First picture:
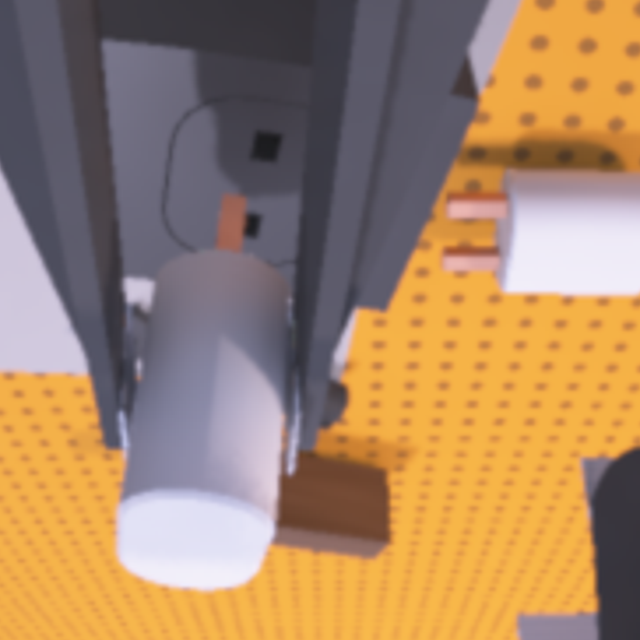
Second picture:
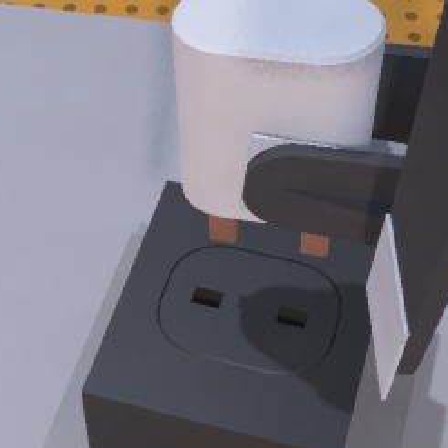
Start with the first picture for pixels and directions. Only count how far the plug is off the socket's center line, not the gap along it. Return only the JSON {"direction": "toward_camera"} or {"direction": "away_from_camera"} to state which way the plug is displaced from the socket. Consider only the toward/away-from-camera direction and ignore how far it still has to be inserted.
{"direction": "toward_camera"}
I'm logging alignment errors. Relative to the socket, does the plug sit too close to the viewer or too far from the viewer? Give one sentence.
It sits too close to the viewer.
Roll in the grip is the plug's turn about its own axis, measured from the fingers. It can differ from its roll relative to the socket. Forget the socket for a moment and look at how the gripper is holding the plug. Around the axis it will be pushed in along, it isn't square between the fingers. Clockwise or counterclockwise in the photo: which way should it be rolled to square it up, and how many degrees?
counterclockwise, 6 degrees
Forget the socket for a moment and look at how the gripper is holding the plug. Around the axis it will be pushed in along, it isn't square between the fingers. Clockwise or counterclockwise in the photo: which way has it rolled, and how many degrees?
clockwise, 6 degrees
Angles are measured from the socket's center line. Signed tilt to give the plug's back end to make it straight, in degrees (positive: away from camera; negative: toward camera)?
-4°
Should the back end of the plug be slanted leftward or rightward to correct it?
It should be slanted rightward.
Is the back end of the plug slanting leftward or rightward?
It slants leftward.
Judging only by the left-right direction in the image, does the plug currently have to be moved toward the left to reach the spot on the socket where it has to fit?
No
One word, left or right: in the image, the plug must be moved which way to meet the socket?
right
